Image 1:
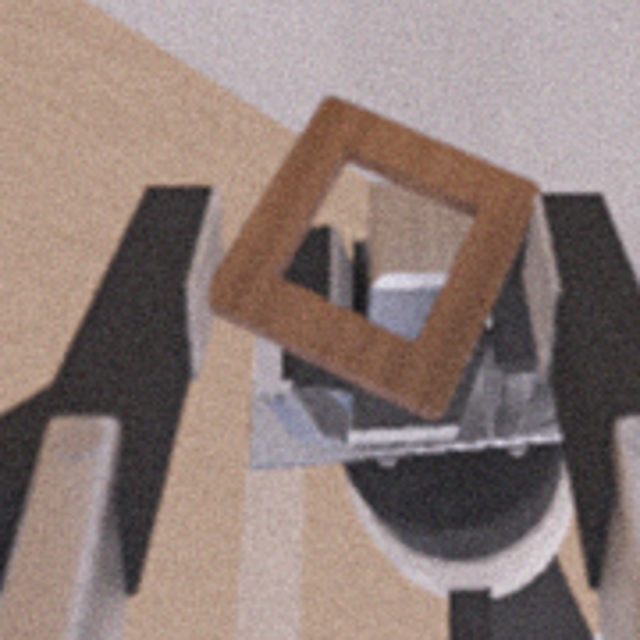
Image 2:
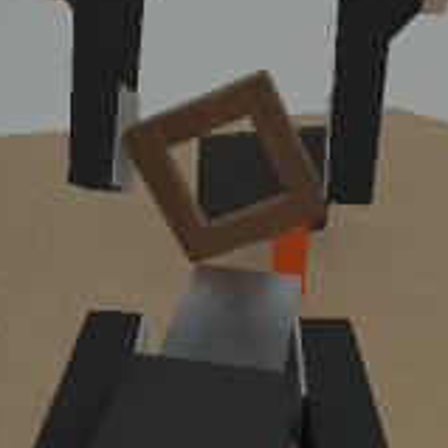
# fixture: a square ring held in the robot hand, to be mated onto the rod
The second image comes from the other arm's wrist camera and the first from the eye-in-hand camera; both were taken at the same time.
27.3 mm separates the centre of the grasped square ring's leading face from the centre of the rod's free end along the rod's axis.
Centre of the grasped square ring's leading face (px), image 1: (379, 253)
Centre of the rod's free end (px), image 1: (429, 226)
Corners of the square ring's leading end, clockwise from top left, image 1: (328, 108), (540, 200), (438, 425), (203, 310)
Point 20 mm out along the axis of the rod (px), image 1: (439, 174)
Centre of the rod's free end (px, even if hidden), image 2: (248, 309)
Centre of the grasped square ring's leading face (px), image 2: (225, 175)
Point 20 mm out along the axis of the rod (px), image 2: (262, 259)
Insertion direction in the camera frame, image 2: [-0.10, 0.43, -0.90]
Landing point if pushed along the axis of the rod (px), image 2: (199, 233)
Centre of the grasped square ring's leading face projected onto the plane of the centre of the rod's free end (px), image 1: (372, 318)
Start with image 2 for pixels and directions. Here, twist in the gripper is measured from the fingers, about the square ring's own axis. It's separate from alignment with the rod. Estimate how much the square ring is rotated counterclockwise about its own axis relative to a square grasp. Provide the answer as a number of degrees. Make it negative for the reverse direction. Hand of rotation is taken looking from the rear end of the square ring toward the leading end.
-25
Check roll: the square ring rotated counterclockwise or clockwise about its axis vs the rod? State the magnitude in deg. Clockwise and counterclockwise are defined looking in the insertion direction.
29° clockwise
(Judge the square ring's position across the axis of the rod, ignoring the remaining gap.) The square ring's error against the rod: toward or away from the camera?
Toward
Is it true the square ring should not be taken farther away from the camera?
No
